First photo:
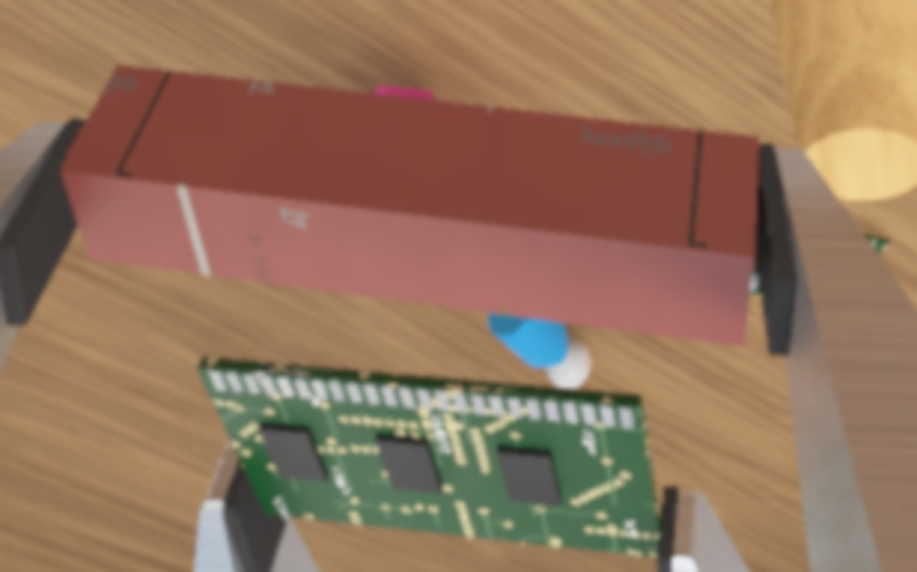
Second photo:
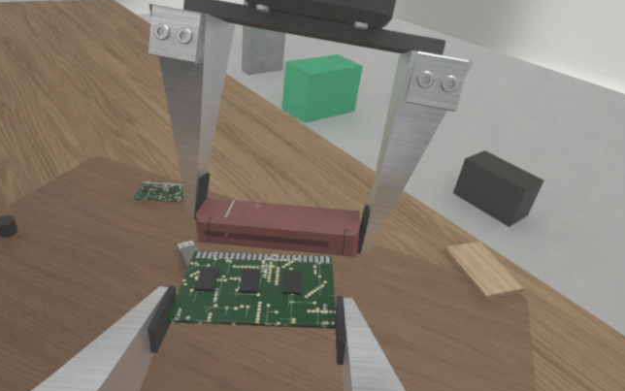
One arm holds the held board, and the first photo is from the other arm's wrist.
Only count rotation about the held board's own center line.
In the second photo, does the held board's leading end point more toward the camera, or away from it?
away

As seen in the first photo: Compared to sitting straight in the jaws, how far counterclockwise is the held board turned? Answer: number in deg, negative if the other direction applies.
-0.1
